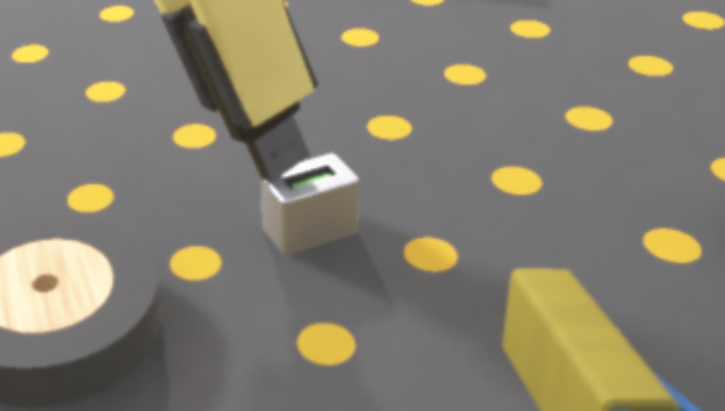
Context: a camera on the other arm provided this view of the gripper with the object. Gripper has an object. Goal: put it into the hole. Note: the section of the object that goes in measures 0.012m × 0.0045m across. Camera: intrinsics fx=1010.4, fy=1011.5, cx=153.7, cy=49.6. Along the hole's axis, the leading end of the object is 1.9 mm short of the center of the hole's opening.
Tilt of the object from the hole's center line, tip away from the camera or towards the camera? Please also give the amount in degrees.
6.5 deg towards
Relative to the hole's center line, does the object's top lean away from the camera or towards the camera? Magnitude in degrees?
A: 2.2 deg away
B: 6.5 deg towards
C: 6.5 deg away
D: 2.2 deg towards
C
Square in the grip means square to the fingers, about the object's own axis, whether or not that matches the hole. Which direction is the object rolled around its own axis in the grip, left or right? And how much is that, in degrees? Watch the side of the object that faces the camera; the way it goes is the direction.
7.2 deg right
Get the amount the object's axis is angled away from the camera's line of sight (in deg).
63.8
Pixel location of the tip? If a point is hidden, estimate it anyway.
(286, 168)
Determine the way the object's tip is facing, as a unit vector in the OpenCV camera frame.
[0.41, 0.87, 0.29]
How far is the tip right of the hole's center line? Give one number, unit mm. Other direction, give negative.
-5
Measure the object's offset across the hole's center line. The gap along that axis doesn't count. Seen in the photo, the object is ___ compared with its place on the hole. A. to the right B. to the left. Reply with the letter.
B
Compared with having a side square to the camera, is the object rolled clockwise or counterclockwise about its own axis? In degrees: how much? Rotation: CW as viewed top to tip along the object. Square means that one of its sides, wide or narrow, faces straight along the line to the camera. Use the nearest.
26.3 deg counterclockwise
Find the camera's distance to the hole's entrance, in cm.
23.7 cm
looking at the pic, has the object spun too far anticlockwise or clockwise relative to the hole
anticlockwise
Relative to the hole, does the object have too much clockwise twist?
No.
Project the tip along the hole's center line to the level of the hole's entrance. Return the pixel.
(286, 175)
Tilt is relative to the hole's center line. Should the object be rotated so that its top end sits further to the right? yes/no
yes
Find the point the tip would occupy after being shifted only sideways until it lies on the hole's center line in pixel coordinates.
(309, 169)
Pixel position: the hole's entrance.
(309, 176)
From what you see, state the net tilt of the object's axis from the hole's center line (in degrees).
21.7
